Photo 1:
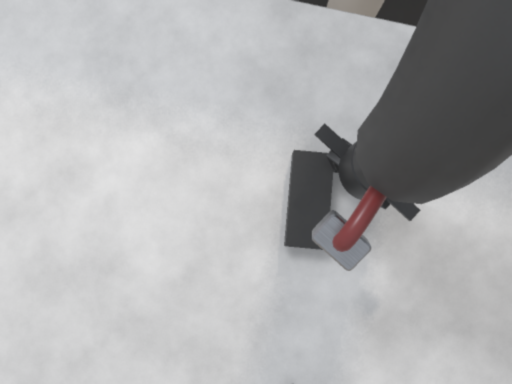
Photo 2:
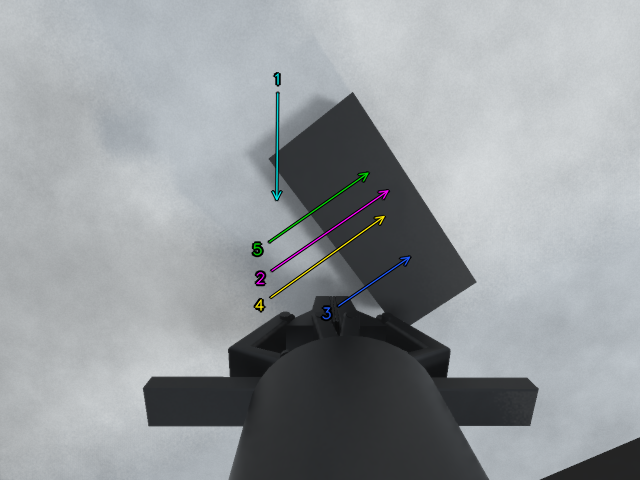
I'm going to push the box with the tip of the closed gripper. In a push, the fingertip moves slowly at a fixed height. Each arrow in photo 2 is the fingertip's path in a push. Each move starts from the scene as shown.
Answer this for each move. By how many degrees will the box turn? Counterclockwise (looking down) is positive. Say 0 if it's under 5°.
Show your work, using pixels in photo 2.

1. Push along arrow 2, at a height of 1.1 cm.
Center of mass: (373, 219)
Path: (271, 270) to (387, 190)
Looking along the push, its line passes 0.7 cm left of the center of mass.
Pushing on the left turns it clockwise.
Answer: -38

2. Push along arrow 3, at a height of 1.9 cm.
Center of mass: (373, 219)
Path: (338, 305) to (409, 257)
Looking along the push, its line passes 2.4 cm right of the center of mass.
Pushing on the right turns it counterclockwise.
Answer: 38
